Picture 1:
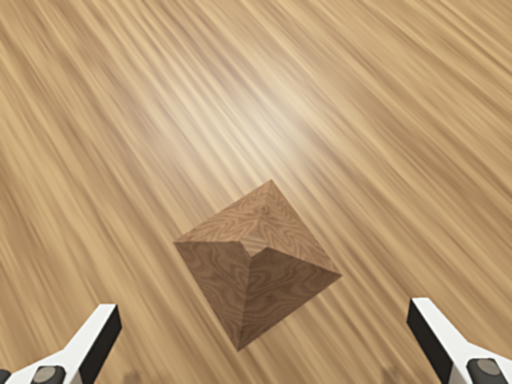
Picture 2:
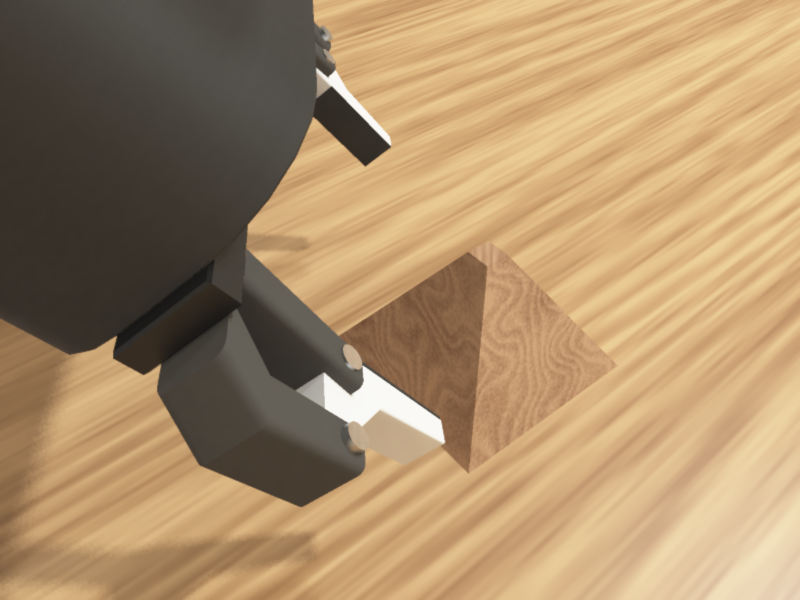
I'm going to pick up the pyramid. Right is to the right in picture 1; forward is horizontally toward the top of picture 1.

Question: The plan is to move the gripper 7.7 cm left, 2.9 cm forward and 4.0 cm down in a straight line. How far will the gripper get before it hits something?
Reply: About 4.2 cm
